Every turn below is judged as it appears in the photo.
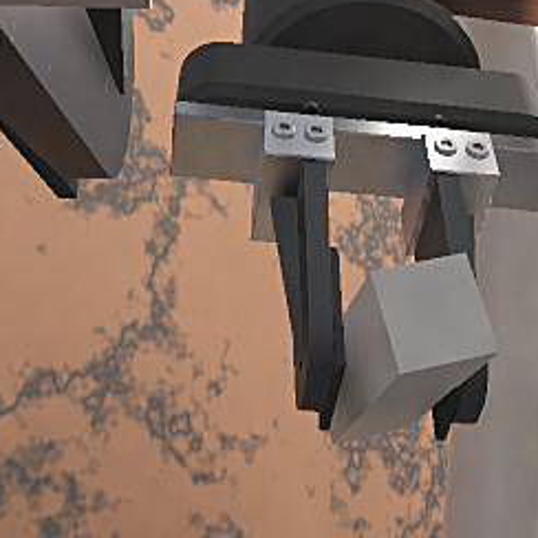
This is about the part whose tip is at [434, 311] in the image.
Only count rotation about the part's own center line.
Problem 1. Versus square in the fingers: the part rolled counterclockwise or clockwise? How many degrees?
Counterclockwise, 17 degrees

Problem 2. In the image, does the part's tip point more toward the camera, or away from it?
Toward
